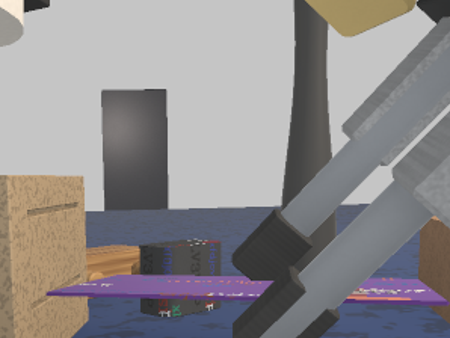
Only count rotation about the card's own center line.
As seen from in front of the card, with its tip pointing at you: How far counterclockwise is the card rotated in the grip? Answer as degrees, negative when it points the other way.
15

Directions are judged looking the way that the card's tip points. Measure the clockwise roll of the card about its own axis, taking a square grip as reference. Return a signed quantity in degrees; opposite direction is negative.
15

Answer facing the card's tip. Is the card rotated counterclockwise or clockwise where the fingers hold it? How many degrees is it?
counterclockwise, 15°
